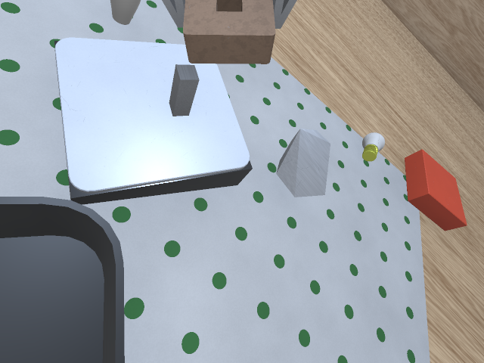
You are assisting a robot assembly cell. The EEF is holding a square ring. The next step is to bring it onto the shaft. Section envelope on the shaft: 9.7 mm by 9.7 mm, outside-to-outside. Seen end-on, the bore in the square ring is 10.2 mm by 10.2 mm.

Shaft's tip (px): (187, 72)
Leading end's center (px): (229, 33)
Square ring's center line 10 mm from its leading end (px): (229, 13)
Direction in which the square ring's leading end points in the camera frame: [-0.03, 0.36, 0.93]

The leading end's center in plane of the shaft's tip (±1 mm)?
No
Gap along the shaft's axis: 23.5 mm
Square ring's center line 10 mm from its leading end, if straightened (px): (236, 13)
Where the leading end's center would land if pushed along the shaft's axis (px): (215, 72)
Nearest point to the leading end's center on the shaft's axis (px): (197, 30)

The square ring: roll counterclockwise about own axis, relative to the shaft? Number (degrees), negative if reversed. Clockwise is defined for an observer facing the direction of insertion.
-17

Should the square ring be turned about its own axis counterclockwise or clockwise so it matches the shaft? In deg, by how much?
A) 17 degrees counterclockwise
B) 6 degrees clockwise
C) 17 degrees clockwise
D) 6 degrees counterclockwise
A

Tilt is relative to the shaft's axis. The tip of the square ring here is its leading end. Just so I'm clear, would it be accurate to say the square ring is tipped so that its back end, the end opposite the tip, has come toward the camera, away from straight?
Yes

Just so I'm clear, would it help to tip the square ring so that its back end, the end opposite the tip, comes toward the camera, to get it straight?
No

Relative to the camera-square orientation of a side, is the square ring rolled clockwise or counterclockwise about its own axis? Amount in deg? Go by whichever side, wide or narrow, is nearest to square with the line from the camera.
0 degrees

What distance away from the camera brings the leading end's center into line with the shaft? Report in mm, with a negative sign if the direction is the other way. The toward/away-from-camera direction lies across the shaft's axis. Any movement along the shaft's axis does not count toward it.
-6.7

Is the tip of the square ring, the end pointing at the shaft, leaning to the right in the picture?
Yes
